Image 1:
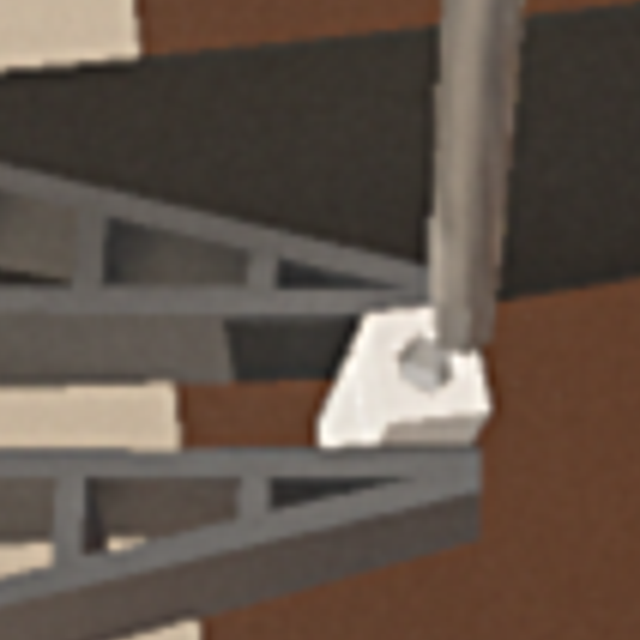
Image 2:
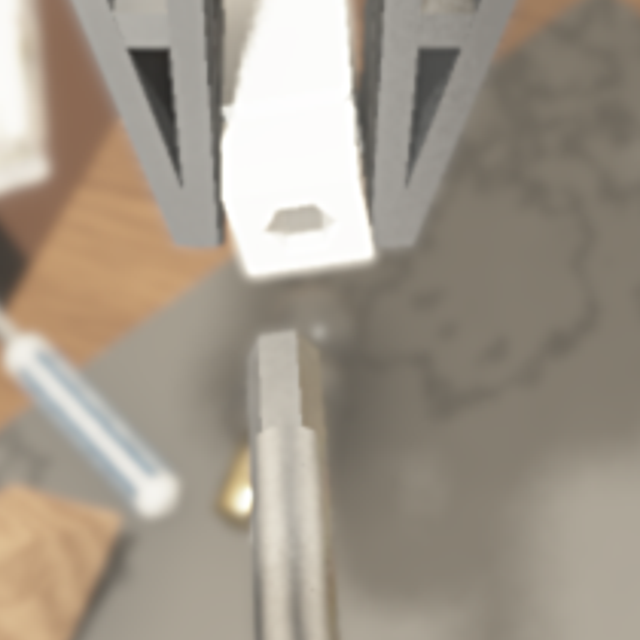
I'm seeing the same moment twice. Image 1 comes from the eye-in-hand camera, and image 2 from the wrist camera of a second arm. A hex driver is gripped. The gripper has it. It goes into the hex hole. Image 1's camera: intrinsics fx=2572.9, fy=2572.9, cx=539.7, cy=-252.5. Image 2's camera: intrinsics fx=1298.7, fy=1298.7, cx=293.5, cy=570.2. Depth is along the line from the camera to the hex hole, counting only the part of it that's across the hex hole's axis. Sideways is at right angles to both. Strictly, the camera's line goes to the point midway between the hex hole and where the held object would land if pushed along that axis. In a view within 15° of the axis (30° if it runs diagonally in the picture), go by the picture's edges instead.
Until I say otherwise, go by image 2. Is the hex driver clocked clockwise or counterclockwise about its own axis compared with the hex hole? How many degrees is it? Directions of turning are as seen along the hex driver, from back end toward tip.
clockwise, 1.3 degrees

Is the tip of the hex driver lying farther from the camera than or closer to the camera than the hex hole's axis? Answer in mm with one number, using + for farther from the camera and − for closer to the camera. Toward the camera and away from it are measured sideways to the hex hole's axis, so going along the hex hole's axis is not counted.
0

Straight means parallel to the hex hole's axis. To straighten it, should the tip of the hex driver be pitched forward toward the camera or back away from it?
The tip should be pitched forward toward the camera.

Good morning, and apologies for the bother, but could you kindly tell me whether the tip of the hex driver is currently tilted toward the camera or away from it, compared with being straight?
Away
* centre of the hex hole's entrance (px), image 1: x=428, y=362
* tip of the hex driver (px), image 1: x=460, y=329
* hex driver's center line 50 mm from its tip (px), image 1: x=481, y=29
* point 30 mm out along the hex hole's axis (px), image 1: x=503, y=211
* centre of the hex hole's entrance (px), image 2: x=300, y=229
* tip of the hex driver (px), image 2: x=282, y=351
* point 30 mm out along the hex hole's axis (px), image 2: x=318, y=571
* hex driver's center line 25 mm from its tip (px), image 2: x=296, y=626
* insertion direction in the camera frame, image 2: [-0.04, -0.91, 0.42]
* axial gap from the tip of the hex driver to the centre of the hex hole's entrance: 11 mm
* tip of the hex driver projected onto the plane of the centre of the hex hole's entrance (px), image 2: x=277, y=234
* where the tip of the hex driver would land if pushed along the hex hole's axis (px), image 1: x=434, y=382
